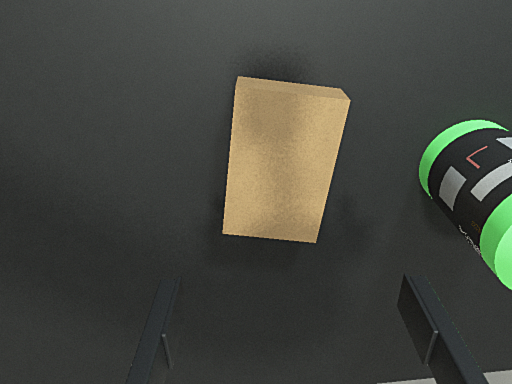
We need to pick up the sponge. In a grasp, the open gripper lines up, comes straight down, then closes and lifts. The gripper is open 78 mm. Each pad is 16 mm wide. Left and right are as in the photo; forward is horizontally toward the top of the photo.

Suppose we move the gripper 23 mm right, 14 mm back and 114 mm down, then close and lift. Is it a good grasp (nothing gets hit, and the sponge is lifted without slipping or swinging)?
No.
